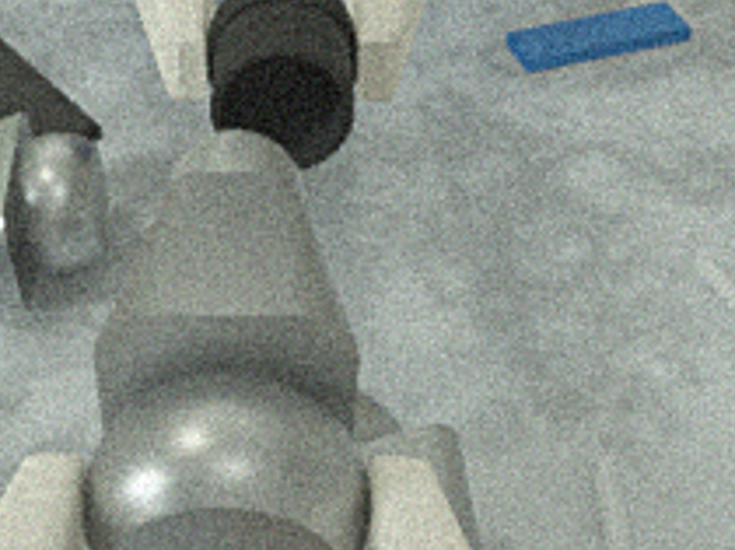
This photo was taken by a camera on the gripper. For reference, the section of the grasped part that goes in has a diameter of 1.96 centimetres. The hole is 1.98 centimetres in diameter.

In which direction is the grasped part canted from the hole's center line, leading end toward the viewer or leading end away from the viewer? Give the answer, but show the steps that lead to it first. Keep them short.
Leading end at (236, 171)
50 mm back along its center line: (228, 457)
If it were straight, that would be at (225, 411)
The difference has a component of 49.4 px away from the viewer
At about 6.32 px/mm, that's 49.4 / 6.32 = 7.8 mm
Its rear end leans asin(7.8 / 50) = 9° that way, so its leading end points toward the viewer
Answer: toward
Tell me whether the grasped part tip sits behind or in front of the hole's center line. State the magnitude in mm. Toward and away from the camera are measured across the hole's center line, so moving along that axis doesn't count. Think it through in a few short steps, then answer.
Leading end at (236, 171), hole at (282, 112)
Gap along the axis ≈ 11.9 mm
Pushed straight in, it lands at (238, 130)
Its miss has a component of 18.5 px away from the viewer
Scale that way ≈ 5.5 px/mm
Offset = 18.5 / 5.5 = 3.4 mm
Answer: behind, 3.4 mm
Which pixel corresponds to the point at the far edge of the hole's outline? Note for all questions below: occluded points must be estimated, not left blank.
(281, 165)
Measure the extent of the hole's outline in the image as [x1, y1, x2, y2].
[219, 56, 345, 165]
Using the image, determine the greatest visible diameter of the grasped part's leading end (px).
107 px
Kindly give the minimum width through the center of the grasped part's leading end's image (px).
80 px
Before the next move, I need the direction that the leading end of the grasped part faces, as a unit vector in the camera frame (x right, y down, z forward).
[0.01, -0.64, 0.77]
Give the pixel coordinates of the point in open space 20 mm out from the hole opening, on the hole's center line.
(283, 183)
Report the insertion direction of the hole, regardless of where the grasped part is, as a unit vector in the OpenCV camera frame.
[0.02, -0.51, 0.86]
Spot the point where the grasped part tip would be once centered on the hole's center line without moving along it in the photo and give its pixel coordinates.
(283, 153)
